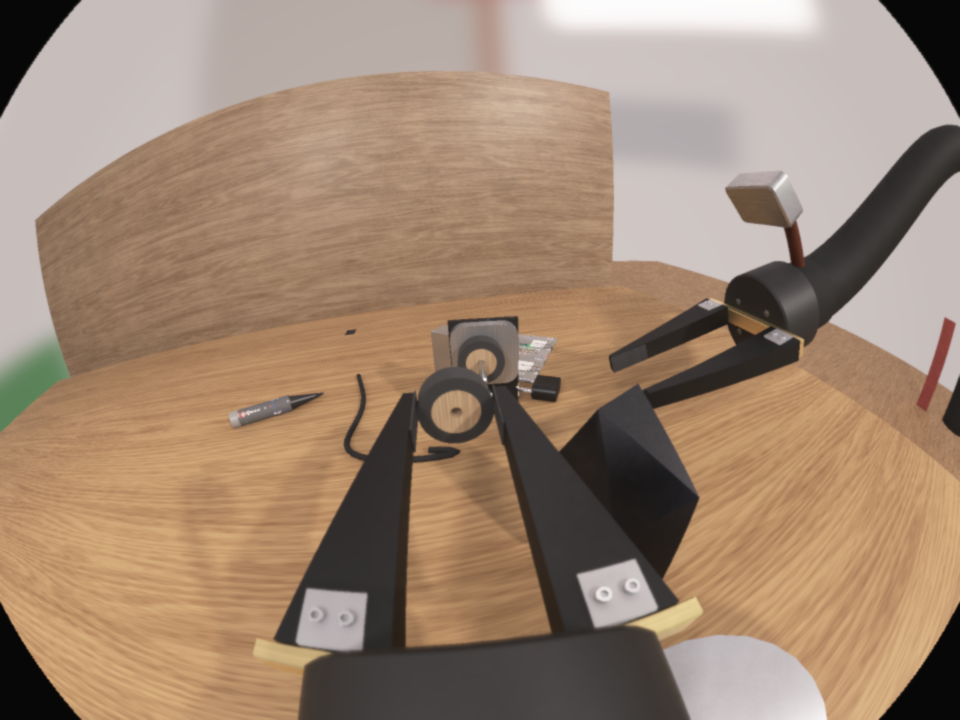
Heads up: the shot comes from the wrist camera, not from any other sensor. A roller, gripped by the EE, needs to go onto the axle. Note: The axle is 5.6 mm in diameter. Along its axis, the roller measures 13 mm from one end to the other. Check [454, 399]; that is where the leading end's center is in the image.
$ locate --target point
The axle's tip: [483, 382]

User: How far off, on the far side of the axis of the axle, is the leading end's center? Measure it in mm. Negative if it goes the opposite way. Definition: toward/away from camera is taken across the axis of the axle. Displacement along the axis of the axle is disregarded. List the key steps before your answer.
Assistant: Leading end at [454, 399], axle at [483, 382]
Gap along the axis ≈ 57.6 mm
Pushed straight on, it lands at [456, 353]
Its miss has a component of 29.9 px towards the camera
Scale that way ≈ 1.31 px/mm
Offset = 29.9 / 1.31 = 22.8 mm
Answer: -22.8
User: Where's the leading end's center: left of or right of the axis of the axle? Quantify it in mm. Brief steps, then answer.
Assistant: Leading end at [454, 399], axle at [483, 382]
Gap along the axis ≈ 57.6 mm
Pushed straight on, it lands at [456, 353]
Its miss has a component of 26.2 px left
Scale that way ≈ 1.46 px/mm
Offset = 26.2 / 1.46 = 17.9 mm
Answer: 17.9 mm left
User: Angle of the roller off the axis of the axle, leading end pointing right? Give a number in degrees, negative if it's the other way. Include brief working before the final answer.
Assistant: Leading end at [454, 399]
10 mm back along its center line: [455, 409]
If it were straight, that would be at [453, 409]
The difference has a component of 2.2 px right
At about 2.03 px/mm, that's 2.2 / 2.03 = 1.1 mm
Its tail end leans asin(1.1 / 10) = 6° that way, so its leading end points left
Answer: -6
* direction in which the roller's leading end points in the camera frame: [-0.15, -0.38, 0.91]
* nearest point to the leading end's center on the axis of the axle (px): [489, 432]
